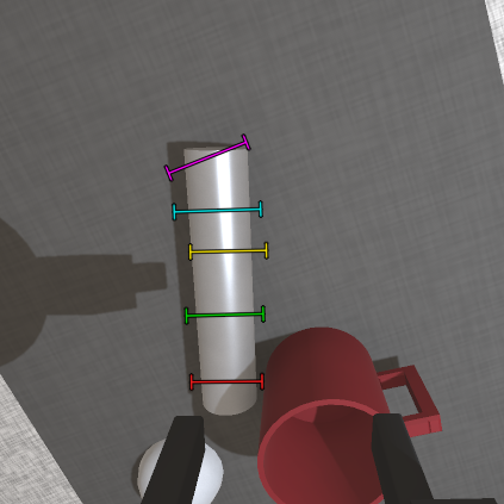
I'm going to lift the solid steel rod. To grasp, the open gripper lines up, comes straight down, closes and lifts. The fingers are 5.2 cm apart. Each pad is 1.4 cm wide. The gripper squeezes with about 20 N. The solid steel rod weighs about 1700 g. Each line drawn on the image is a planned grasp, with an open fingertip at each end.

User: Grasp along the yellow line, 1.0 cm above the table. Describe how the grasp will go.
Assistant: It swings in the fingers, since they grip too far from its center of mass.
